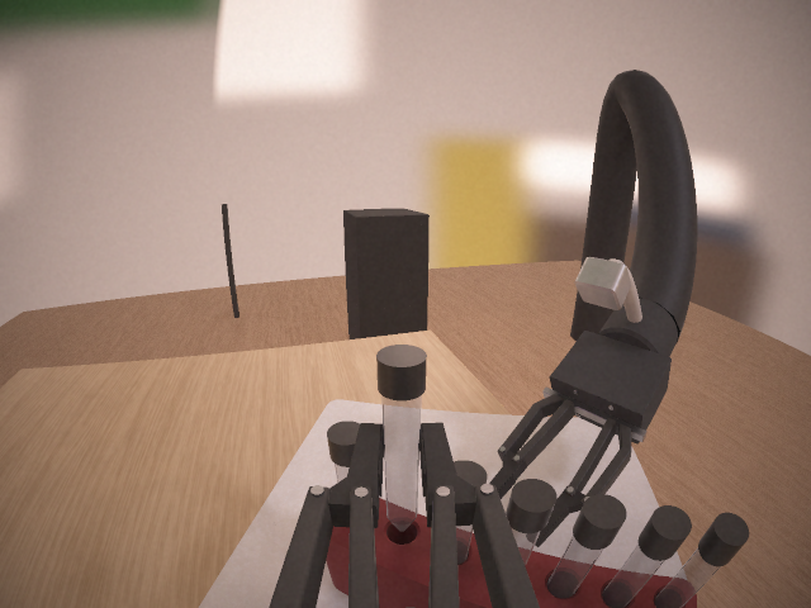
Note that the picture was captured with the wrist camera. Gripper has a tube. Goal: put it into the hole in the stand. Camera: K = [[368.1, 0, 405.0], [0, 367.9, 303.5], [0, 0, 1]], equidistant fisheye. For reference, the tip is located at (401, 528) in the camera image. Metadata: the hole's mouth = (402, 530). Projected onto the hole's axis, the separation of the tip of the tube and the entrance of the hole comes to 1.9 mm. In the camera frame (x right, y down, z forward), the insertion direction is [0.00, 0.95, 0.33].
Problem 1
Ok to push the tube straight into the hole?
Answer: Yes. It's lined up and straight, so slide it straight in.
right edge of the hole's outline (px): (417, 530)
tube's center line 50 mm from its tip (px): (401, 467)
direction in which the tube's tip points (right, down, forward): [0.00, 0.94, 0.33]
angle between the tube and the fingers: 90°
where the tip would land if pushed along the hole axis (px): (401, 530)
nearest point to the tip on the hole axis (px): (401, 528)
